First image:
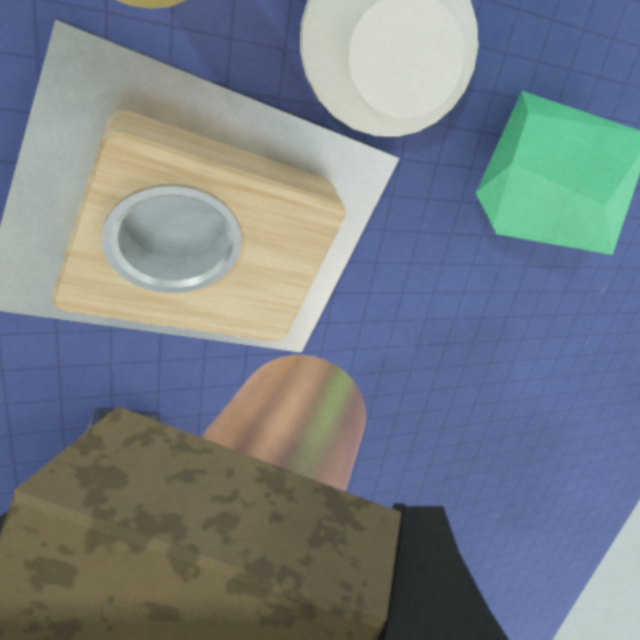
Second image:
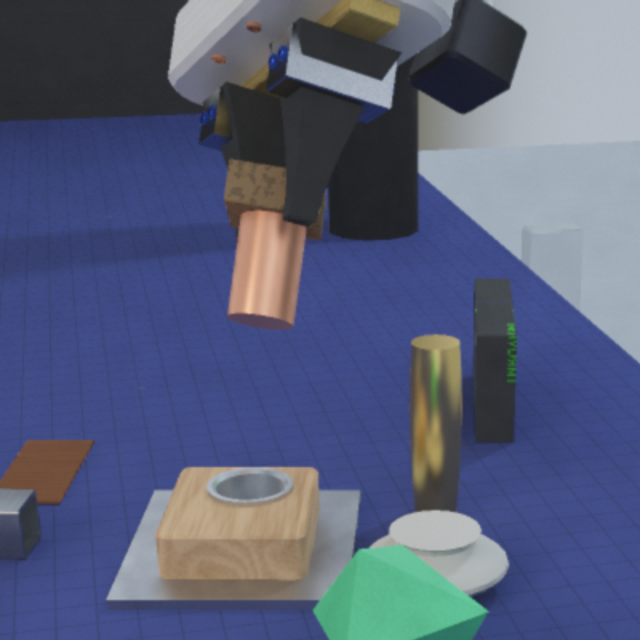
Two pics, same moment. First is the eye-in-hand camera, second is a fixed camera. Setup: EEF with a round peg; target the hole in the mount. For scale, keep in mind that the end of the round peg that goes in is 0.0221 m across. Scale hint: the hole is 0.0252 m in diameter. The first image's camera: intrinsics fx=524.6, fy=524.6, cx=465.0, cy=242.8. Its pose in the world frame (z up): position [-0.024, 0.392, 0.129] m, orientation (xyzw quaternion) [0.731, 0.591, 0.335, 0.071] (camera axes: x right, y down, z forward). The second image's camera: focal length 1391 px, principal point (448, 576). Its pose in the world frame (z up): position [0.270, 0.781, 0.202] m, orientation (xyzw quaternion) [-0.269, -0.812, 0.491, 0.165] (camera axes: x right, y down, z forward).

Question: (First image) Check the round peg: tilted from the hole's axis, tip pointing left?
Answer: No
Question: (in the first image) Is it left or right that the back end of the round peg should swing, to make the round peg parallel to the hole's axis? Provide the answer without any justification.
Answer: Right
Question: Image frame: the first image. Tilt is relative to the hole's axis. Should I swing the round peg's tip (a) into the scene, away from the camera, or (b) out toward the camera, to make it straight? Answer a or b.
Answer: b
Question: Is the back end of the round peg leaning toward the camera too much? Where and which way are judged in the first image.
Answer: Yes
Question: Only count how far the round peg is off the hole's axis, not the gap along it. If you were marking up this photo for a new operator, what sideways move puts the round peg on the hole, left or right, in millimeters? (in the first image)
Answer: Left, 21 mm
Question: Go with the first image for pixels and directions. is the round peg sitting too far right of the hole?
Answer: yes
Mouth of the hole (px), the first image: (175, 242)
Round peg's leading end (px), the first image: (302, 414)
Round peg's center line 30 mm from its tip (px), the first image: (231, 545)
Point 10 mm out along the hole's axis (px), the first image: (174, 263)
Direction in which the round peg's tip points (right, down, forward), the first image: [-0.02, -0.20, 0.98]
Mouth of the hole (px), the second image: (250, 484)
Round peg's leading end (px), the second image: (260, 321)
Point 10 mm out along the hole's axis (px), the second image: (248, 459)
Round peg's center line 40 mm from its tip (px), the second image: (276, 203)
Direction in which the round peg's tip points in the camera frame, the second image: [-0.13, 0.99, -0.04]
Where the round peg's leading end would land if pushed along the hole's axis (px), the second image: (271, 505)
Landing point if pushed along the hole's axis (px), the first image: (261, 229)
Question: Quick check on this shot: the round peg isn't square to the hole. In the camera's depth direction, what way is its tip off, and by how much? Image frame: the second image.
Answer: Toward the camera, 29°
